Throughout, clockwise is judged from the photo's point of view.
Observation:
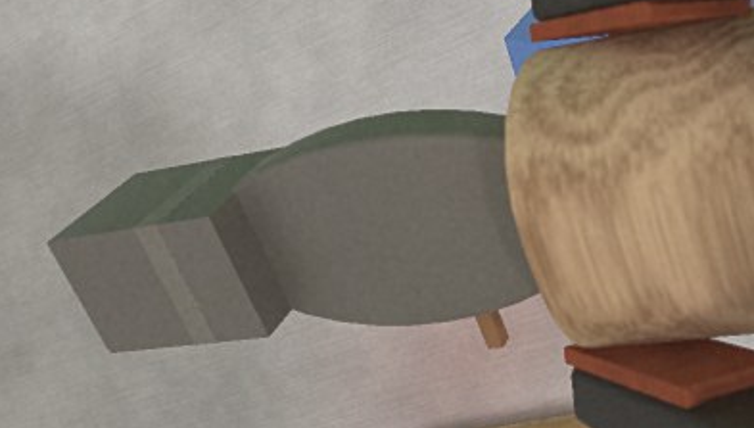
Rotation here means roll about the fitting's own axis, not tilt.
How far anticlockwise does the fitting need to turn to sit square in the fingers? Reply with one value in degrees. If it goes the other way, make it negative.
-22

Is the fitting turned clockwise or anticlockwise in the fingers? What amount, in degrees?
22° anticlockwise
